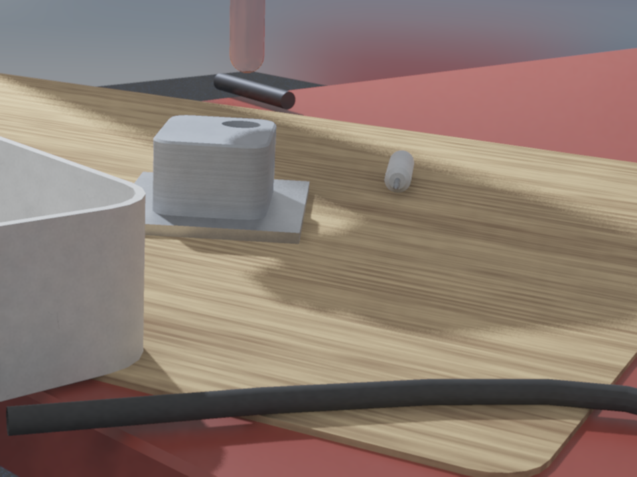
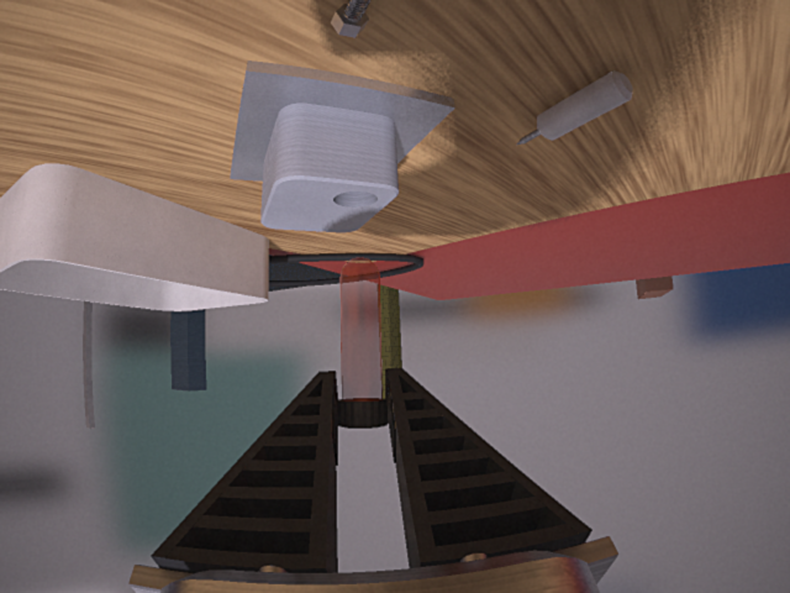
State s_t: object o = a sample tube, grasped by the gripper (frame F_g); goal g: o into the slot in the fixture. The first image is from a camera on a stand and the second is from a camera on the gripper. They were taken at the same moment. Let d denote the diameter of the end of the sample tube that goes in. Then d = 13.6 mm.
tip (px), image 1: (246, 72)
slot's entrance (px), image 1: (241, 124)
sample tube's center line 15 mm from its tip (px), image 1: (247, 34)
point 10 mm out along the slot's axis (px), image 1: (242, 99)
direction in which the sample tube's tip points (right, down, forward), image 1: [-0.03, 0.96, 0.26]
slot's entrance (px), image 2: (355, 199)
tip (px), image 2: (359, 258)
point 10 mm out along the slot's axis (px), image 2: (356, 226)
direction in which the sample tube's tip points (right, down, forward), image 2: [-0.03, -0.99, 0.16]
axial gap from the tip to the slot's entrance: 21.0 mm
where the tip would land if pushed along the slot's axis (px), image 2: (358, 201)
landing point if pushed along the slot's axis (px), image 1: (244, 125)
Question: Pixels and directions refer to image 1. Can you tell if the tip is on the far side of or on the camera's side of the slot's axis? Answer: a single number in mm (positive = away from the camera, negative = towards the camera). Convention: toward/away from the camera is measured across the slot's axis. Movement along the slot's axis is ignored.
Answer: -1.4
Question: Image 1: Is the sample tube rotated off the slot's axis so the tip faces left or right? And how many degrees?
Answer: 1° right
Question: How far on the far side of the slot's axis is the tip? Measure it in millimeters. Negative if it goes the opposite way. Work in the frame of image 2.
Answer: +1.7
